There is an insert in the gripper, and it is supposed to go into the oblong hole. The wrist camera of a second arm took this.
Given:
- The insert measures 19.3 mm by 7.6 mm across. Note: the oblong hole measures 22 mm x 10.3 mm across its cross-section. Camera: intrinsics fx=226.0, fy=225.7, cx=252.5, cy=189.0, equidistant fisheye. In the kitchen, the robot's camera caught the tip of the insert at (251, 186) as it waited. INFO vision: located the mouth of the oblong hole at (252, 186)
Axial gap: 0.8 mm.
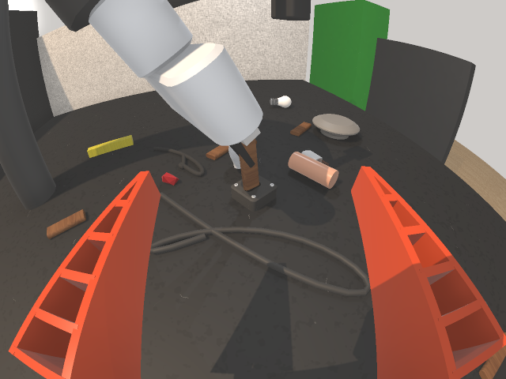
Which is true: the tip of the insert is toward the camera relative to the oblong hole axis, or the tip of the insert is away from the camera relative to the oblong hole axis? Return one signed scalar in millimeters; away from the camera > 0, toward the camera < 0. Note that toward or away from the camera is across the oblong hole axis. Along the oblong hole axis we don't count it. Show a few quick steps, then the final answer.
Tip at (251, 186), oblong hole at (252, 186)
Gap along the axis ≈ 0.8 mm
Pushed straight in, it lands at (251, 187)
Its miss has a component of 0.8 px toward the camera
Scale that way ≈ 0.56 px/mm
Offset = 0.8 / 0.56 = 1.4 mm
So: -1.4

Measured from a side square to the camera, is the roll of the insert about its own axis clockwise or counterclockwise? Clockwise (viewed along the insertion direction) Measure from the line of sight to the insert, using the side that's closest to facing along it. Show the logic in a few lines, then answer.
Across its tip, its midline runs from (244, 189) to (258, 183)
Square to the camera, that would run from (243, 187) to (259, 185)
So it's rolled about 31° counterclockwise
So: counterclockwise

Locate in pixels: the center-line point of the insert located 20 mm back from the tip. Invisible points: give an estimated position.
(249, 170)

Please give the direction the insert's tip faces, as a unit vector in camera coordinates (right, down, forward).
[0.08, 0.80, 0.59]

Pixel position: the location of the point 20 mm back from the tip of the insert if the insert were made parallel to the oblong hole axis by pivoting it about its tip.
(251, 171)

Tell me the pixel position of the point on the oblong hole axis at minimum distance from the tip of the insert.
(252, 185)
